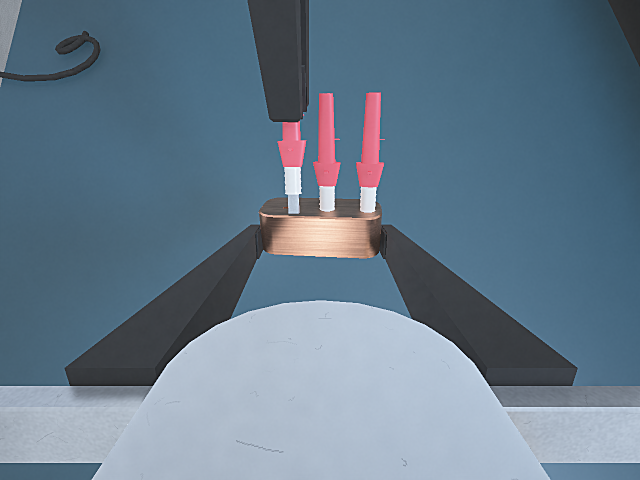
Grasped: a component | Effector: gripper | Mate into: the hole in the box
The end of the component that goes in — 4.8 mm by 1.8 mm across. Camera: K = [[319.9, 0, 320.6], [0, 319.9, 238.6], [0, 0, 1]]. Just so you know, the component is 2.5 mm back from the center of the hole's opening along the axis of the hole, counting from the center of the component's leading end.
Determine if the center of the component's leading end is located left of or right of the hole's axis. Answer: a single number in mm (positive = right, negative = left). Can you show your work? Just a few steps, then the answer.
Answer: Tip at [293, 213], hole at [288, 207]
Gap along the axis ≈ 2.5 mm
Pushed straight in, it lands at [294, 218]
Its miss has a component of 5.5 px right
Scale that way ≈ 2.08 px/mm
Offset = 5.5 / 2.08 = 2.6 mm
Answer: 2.6

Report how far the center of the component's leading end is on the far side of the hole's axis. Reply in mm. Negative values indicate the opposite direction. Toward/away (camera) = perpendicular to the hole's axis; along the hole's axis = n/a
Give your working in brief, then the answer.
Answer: Tip at [293, 213], hole at [288, 207]
Gap along the axis ≈ 2.5 mm
Pushed straight in, it lands at [294, 218]
Its miss has a component of 10.9 px toward the camera
Scale that way ≈ 0.8 px/mm
Offset = 10.9 / 0.8 = 13.6 mm
Answer: -13.6

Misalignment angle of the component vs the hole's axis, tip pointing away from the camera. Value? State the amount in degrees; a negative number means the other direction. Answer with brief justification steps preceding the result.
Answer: If it were straight, the component would be seen about 67° from end-on
It's seen about 80° from end-on
Its back end leans 80 - 67 = 13° away from the camera, so its tip points toward the camera
Answer: -13

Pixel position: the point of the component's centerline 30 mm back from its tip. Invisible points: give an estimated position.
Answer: [291, 145]

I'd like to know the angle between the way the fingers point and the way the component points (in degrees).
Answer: 22°

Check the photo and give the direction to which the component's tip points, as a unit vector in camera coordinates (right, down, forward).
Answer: [0.01, 0.97, 0.25]

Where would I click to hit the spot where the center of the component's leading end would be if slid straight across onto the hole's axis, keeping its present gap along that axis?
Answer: [287, 203]

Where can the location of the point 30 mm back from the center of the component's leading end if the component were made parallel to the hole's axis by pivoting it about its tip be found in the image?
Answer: [289, 147]

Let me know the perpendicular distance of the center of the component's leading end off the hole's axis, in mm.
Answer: 13.9 mm
